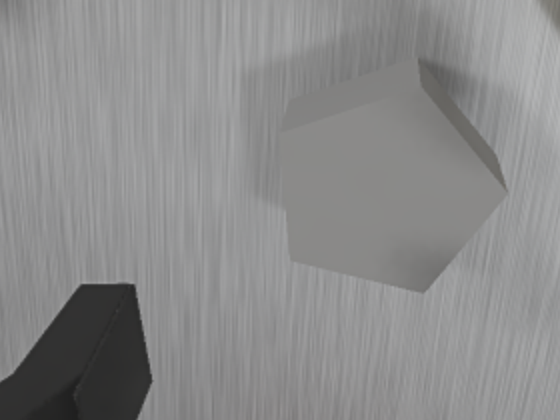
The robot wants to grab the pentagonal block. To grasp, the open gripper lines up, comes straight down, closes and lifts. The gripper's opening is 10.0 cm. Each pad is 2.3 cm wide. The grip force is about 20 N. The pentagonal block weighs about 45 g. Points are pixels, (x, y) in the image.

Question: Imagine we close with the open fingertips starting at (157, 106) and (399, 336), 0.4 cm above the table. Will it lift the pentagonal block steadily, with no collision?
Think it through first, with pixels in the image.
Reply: Way in: clear.
The fingers overlap it by 1.7 cm from their tips.
They meet a corner or a slope.
That's too steep for friction to hold.
Answer: No.
